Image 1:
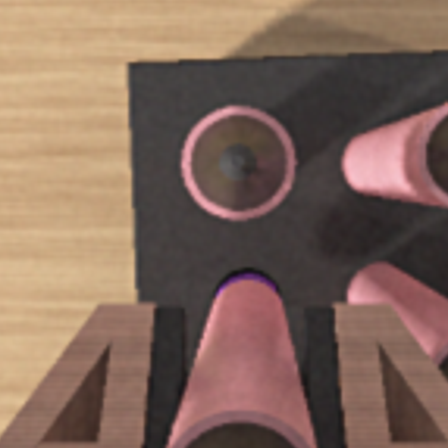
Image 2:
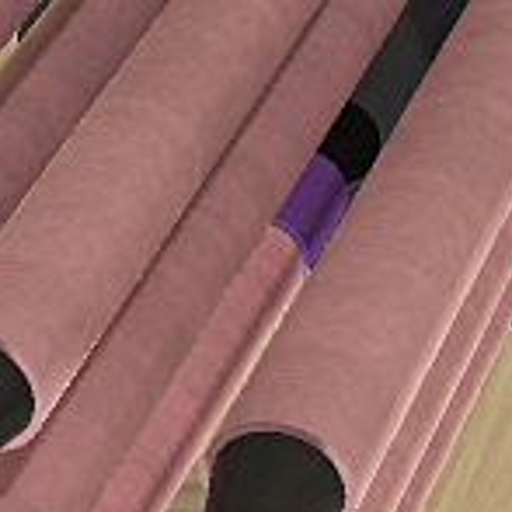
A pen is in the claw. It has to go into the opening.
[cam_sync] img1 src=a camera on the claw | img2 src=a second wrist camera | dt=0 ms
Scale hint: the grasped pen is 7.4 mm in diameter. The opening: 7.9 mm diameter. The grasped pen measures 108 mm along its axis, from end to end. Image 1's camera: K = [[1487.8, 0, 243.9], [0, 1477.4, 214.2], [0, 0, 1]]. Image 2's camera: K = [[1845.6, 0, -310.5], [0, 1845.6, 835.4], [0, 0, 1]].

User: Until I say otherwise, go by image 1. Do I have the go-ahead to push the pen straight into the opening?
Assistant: Yes. It's lined up and straight, so guide it straight in.
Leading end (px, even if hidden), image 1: (248,307)
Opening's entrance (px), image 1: (247,301)
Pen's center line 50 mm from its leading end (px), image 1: (246,361)
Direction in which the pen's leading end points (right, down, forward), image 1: [0.01, -0.02, 1.00]
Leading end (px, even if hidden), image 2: (305,185)
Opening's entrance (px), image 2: (331,142)
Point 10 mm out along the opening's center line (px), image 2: (289,211)
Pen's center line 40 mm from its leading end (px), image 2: (106,505)
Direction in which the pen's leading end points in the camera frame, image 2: [0.50, -0.72, 0.47]
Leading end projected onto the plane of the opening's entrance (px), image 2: (332,140)
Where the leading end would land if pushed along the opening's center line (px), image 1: (248,302)
